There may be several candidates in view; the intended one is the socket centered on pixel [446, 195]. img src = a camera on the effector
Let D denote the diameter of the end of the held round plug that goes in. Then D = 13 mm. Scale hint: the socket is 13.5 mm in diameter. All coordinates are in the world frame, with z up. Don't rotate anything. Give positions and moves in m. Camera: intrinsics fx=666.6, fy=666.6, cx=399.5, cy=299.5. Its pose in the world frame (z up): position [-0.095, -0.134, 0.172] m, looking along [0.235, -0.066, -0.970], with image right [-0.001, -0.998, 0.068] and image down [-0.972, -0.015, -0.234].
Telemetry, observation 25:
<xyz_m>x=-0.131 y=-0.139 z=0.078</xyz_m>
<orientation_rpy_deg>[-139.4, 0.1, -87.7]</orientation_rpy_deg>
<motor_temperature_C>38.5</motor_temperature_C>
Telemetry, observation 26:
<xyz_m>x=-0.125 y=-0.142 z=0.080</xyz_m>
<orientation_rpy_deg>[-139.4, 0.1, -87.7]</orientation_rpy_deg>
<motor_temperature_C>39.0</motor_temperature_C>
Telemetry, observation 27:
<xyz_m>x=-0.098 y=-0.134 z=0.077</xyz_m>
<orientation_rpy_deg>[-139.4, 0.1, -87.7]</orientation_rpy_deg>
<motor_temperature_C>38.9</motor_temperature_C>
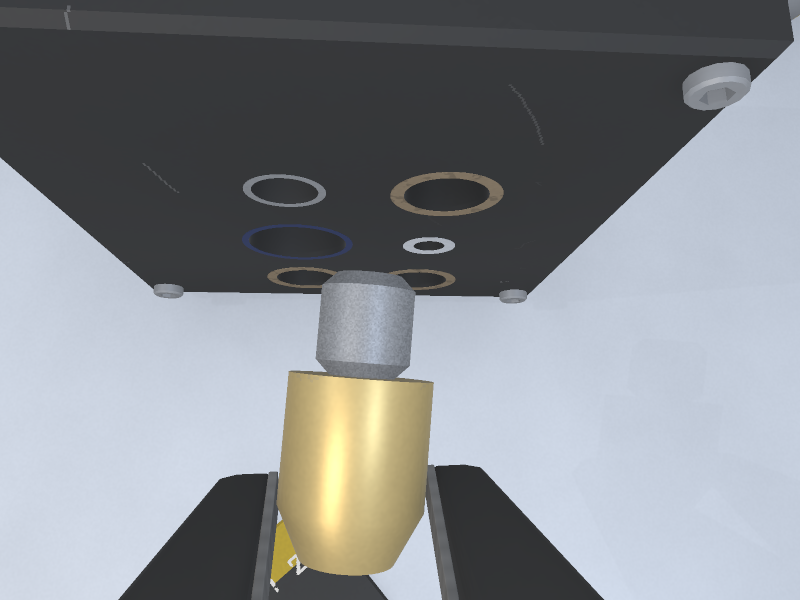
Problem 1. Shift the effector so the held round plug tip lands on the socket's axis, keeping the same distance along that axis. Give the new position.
x=-0.098 y=-0.146 z=0.069
